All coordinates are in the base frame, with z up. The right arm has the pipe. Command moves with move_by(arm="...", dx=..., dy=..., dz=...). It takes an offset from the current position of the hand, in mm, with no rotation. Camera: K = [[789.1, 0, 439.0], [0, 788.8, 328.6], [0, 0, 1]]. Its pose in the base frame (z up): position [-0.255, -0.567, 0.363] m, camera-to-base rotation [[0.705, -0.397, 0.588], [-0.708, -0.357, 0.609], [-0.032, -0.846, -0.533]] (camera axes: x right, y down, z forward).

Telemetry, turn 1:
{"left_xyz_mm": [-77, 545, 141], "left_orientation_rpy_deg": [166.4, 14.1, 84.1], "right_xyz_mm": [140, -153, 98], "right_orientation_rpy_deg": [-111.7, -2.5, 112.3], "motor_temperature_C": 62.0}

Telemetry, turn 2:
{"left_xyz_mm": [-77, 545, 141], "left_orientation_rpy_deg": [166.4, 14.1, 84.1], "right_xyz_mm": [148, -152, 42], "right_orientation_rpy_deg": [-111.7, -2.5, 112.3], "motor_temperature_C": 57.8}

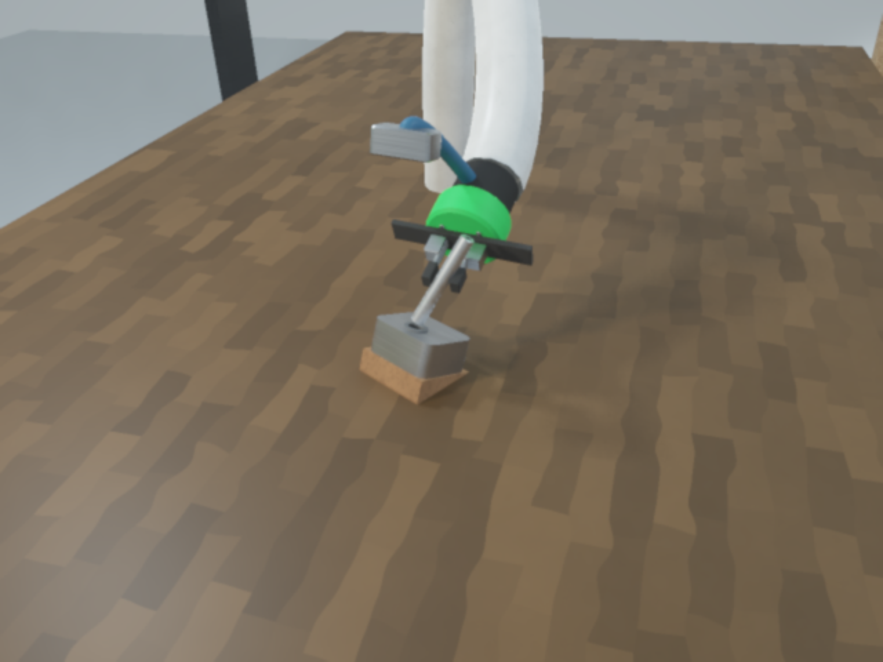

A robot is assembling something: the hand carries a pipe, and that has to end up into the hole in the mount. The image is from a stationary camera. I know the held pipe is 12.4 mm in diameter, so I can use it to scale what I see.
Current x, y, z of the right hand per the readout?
[148, -152, 42]
